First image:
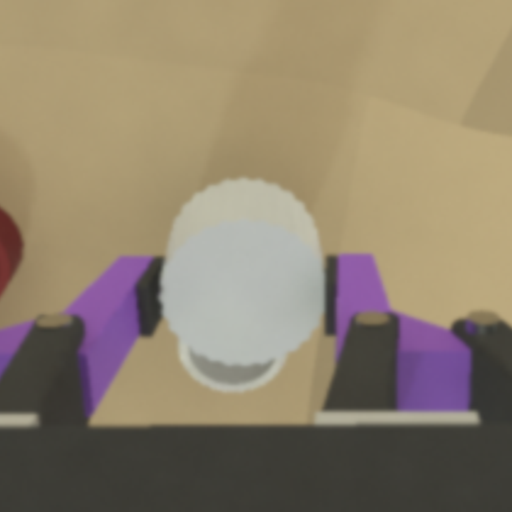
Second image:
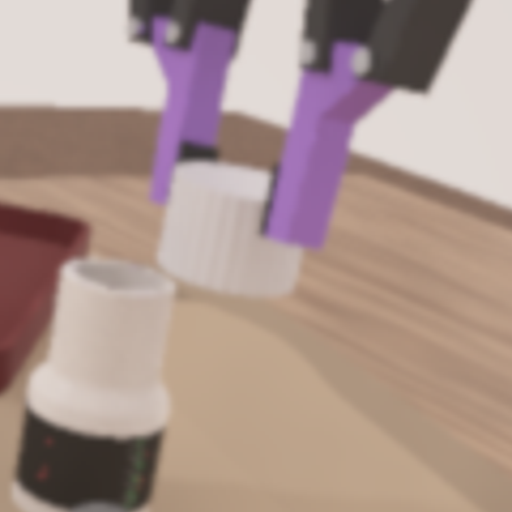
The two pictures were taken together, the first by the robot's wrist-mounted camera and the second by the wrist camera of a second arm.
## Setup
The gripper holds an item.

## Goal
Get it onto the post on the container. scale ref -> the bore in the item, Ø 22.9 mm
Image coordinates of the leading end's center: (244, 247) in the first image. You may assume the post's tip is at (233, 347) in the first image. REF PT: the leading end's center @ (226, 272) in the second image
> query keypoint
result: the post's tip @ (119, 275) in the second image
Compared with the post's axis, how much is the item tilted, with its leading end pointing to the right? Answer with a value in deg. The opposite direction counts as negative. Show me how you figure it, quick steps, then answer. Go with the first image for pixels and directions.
Leading end at (244, 247)
10 mm back along its center line: (244, 271)
If it were straight, that would be at (243, 271)
The difference has a component of 1.2 px to the right
At about 5.56 px/mm, that's 1.2 / 5.56 = 0.2 mm
Its rear end leans asin(0.2 / 10) = 1° that way, so its leading end points to the left
Final answer: -1

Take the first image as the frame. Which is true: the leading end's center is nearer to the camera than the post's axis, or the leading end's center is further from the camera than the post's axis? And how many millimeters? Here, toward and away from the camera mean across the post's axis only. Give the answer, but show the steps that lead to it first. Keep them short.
The first image: leading end at (244, 247), post at (233, 347)
The second image: leading end at (226, 272), post at (119, 275)
Let g be the gap along the axis, d the offset away from the first image's camera, and s the offset to the right in the first image
s ≈ 1.1 mm
In the first image it looks -19.1 mm out along the axis: 0.54 g + 0.84 d - 0.01 s = -19.1
In the second image it looks 4.3 mm out along the axis: 0.96 g - 0.13 d - 0.24 s = 4.3
Solving: g = 1.5 mm, d = -23.7 mm
Final answer: 23.7 mm nearer

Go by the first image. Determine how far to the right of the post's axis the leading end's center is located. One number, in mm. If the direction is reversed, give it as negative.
1.1

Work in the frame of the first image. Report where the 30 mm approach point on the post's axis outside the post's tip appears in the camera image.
(228, 443)

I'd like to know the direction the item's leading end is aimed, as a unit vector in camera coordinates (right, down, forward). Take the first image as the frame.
[-0.11, -0.39, 0.91]

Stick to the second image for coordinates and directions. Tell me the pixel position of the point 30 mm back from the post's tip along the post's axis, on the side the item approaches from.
(143, 126)

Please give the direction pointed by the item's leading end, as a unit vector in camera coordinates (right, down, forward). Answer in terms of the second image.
[-0.14, 0.93, 0.35]

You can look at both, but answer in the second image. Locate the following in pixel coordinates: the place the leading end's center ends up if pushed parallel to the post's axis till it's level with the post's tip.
(224, 279)

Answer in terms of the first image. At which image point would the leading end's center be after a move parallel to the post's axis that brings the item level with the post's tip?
(244, 244)

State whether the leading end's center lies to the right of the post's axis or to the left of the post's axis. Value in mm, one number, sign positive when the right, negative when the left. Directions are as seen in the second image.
20.9

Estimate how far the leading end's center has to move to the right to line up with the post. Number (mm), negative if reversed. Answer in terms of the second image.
-20.9
